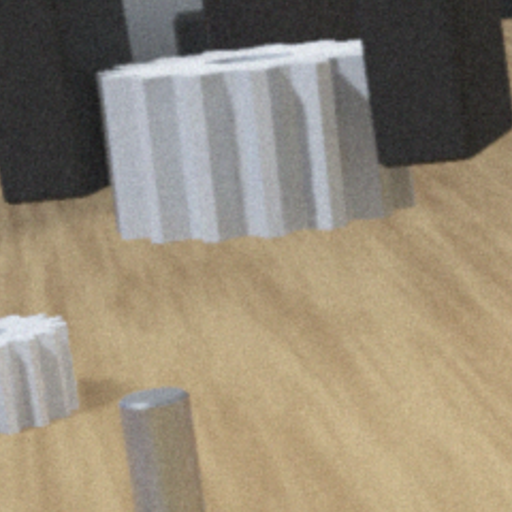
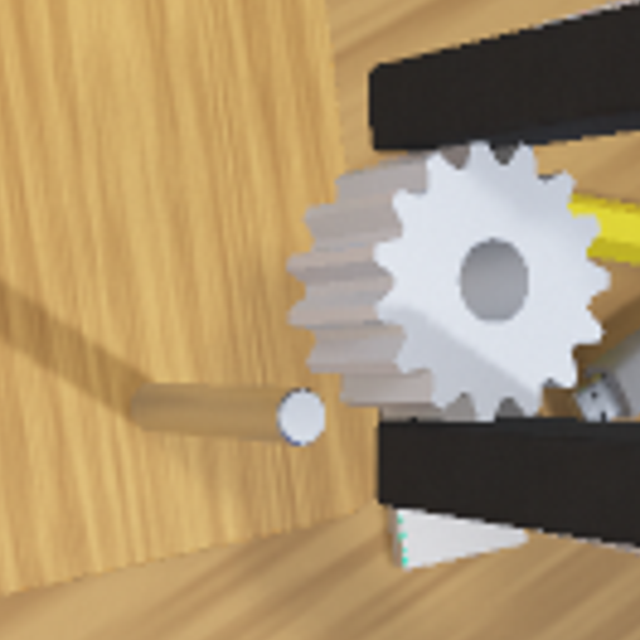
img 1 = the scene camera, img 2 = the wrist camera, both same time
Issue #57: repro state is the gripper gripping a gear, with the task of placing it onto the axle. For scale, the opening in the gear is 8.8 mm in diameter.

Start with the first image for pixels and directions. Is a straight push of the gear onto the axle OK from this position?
No. Move the gear 13.7 mm left and 6.3 mm to the far side. Then push it straight on.
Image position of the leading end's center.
(267, 216)
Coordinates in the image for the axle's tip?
(153, 395)
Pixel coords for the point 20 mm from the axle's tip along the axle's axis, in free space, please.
(123, 200)
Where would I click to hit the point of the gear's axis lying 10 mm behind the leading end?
(255, 113)
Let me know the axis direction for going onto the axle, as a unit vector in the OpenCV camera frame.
[0.12, 0.96, 0.27]
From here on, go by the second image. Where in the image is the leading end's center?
(398, 289)
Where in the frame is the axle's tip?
(303, 416)
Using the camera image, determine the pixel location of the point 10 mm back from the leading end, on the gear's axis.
(459, 284)
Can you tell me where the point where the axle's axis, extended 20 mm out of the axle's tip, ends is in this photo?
(412, 424)
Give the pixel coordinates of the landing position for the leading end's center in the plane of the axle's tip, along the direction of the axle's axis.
(304, 295)
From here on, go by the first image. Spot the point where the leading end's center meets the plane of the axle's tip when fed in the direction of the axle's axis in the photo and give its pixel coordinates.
(290, 389)
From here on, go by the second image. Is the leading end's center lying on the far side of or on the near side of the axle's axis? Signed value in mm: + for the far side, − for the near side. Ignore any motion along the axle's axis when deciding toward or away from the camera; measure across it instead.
0.0
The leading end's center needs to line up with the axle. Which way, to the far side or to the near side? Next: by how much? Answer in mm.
0.0 mm
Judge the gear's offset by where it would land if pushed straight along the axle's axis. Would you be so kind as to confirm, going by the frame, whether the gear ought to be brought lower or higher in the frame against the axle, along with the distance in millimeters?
Lower, 15.1 mm
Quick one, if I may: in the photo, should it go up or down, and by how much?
Down, 15.1 mm
